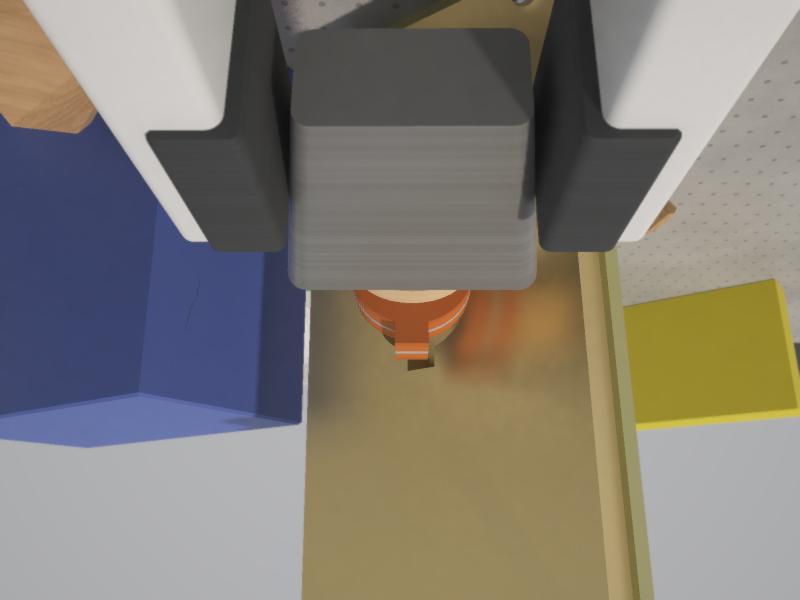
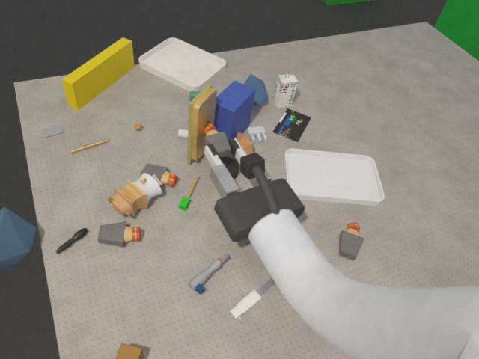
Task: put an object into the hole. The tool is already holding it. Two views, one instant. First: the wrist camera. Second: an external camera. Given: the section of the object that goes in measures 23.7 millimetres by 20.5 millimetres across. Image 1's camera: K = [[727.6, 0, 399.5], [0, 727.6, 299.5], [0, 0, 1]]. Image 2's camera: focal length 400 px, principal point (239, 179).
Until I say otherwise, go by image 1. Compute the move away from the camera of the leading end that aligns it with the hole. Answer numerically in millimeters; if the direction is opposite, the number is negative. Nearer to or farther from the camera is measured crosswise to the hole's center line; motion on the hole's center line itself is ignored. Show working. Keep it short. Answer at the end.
Image 1: leading end at (411, 287), hole at (419, 295)
Image 2: leading end at (208, 128), hole at (206, 126)
Let g be the gap along the axis, d the offset away from image 1's camera, and s the offset downward in image 1
s ≈ -0.8 mm
In image 1 it looks 1.8 mm out along the axis: 0.62 g + 0.79 d = 1.8
In image 2 it looks 4.7 mm out along the axis: 0.94 g + 0.33 d - 0.09 s = 4.7
Solving: g = 5.7 mm, d = -2.2 mm
=> 2.2
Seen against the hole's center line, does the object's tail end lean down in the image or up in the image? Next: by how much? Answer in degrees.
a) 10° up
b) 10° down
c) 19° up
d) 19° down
c
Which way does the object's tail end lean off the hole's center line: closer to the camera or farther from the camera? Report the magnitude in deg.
Closer, 30°
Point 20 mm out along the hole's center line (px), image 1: (350, 265)
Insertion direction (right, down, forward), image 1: [0.58, 0.24, 0.77]
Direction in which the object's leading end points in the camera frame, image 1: [0.02, 0.35, 0.94]
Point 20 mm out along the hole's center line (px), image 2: (216, 131)
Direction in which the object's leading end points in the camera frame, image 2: [-0.46, -0.73, 0.50]
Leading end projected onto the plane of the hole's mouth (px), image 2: (205, 127)
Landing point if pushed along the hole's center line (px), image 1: (429, 295)
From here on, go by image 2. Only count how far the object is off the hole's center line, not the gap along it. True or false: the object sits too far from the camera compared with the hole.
False
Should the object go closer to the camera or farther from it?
Farther
